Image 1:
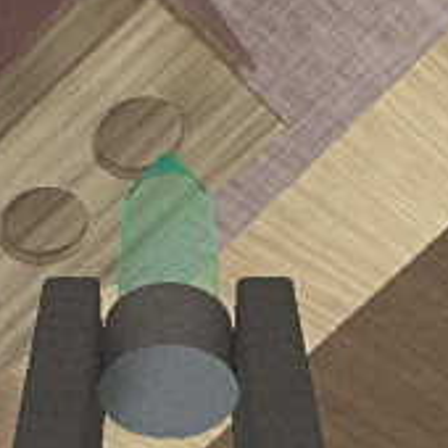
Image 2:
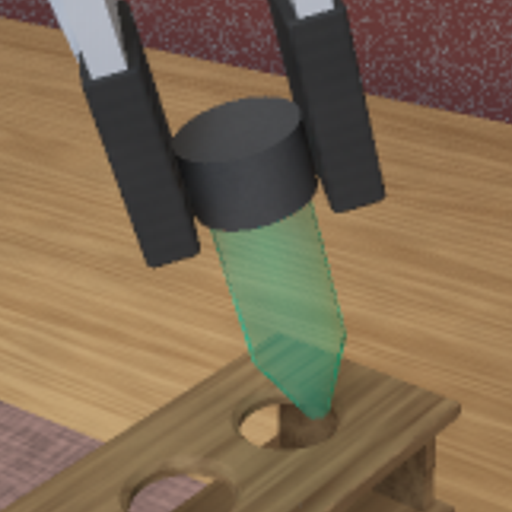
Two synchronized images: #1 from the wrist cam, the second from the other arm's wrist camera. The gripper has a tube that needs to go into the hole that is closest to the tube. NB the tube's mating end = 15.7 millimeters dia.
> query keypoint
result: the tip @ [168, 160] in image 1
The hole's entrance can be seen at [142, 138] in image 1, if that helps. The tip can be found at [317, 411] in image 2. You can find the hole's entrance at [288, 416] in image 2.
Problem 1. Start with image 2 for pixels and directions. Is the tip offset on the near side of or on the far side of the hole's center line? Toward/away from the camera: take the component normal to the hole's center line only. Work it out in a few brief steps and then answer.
Image 2: tip at [317, 411], hole at [288, 416]
Image 1: tip at [168, 160], hole at [142, 138]
Let g be the gap along the axis, d the offset away from image 2's camera, and s the offset to the right in image 2
s ≈ 5.0 mm
In image 2 it looks 0.6 mm out along the axis: 0.83 g + 0.56 d - 0.01 s = 0.6
In image 1 it looks 5.7 mm out along the axis: 0.55 g - 0.77 d + 0.33 s = 5.7
Solving: g = 2.9 mm, d = -3.2 mm
Answer: Near side
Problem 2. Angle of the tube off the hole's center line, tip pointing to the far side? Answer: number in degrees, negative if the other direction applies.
4
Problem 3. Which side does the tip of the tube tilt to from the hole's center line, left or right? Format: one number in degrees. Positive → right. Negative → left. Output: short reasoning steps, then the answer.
Tip at [317, 411]
50 mm back along its center line: [240, 142]
If it were straight, that would be at [309, 122]
The difference has a component of 69.7 px left
At about 7.0 px/mm, that's 69.7 / 7.0 = 10.0 mm
Its tail end leans asin(10.0 / 50) = 12° that way, so its tip points right
Answer: 12
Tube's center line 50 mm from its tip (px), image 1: [168, 379]
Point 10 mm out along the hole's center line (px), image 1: [152, 167]
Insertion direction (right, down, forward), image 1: [-0.21, -0.43, 0.88]
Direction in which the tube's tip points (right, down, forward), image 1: [0.00, -0.48, 0.87]
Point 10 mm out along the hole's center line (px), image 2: [286, 366]
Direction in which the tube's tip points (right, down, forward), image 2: [0.22, 0.74, 0.63]
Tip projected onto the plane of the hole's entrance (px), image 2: [318, 425]
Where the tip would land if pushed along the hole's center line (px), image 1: [165, 152]
